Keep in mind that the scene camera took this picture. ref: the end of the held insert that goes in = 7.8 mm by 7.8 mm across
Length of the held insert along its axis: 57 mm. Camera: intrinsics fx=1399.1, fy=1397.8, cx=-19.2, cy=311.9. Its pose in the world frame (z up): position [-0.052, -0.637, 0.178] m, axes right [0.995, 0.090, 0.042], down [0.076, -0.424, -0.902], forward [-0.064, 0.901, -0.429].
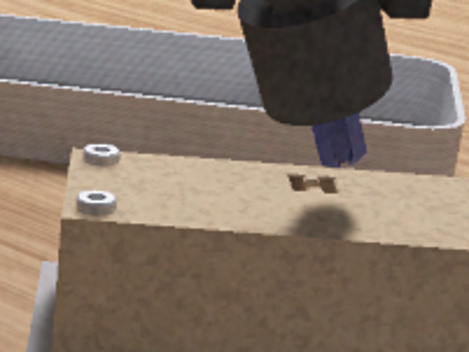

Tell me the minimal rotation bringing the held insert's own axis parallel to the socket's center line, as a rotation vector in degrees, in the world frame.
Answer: [-27, 21, 0]
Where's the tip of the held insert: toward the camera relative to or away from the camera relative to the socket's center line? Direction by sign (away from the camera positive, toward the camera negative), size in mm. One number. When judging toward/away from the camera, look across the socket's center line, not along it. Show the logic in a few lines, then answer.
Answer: Tip at (343,160), socket at (313,183)
Gap along the axis ≈ 6.4 mm
Pushed straight in, it lands at (338,194)
Its miss has a component of 8.0 px toward the camera
Scale that way ≈ 1.86 px/mm
Offset = 8.0 / 1.86 = 4.3 mm
So: -4.3
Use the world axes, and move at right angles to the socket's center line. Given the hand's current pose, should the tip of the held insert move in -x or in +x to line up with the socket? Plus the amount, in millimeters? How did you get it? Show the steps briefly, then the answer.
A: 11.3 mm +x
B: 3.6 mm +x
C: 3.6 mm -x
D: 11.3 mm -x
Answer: Move right ≈ -4.5 mm, along [0.98, -0.18, 0.00]
Move away from the camera ≈ 4.3 mm, along [0.18, 0.98, 0.00]
x: -4.5 × 0.98 + 4.3 × 0.18 = -3.6 mm
So: C
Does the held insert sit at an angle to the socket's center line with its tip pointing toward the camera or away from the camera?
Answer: Away
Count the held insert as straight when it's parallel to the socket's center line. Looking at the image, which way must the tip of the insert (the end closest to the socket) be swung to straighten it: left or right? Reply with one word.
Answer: left
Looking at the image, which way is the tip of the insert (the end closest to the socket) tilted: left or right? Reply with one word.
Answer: right
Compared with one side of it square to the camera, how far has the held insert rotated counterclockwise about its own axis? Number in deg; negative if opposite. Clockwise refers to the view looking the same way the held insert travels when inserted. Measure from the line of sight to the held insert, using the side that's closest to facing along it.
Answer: 2
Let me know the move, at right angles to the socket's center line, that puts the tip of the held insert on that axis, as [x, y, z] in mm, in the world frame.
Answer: [-3.6, 5.0, 0.0]
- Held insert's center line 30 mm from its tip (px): (314,32)
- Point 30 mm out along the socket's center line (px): (339,17)
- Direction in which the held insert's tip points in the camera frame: [0.34, 0.59, 0.73]
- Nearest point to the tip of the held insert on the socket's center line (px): (318,149)
